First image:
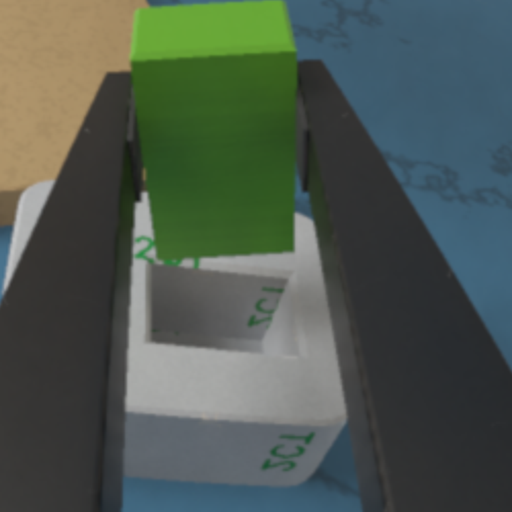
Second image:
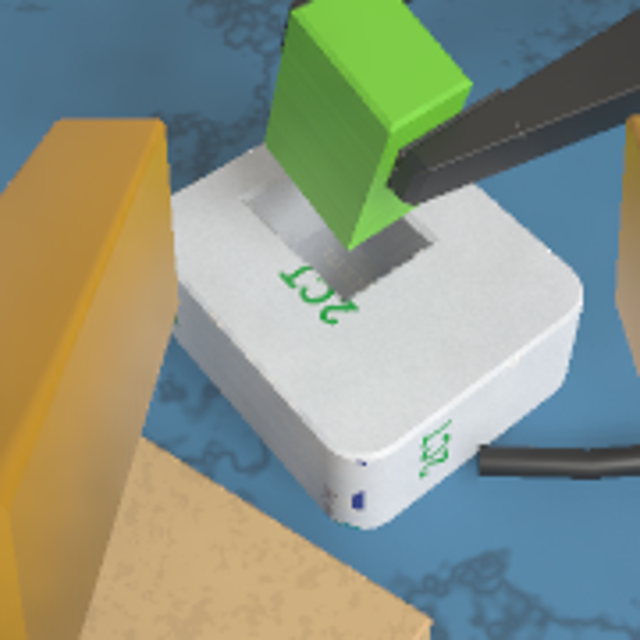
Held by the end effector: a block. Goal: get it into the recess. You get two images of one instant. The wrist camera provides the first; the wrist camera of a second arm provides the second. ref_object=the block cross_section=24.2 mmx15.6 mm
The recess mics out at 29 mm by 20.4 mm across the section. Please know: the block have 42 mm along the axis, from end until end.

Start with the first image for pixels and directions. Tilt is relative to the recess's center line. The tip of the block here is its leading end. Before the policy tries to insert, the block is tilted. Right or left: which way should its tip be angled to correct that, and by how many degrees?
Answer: Left, 15.3 degrees
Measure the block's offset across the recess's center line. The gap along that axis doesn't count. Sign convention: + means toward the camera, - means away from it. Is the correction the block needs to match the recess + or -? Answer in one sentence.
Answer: The correction is +.
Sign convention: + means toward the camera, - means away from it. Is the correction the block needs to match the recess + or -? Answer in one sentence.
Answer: The correction is +.
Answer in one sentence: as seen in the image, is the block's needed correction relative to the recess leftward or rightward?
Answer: Its needed correction is rightward.
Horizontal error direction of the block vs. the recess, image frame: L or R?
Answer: L
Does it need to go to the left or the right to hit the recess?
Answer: right
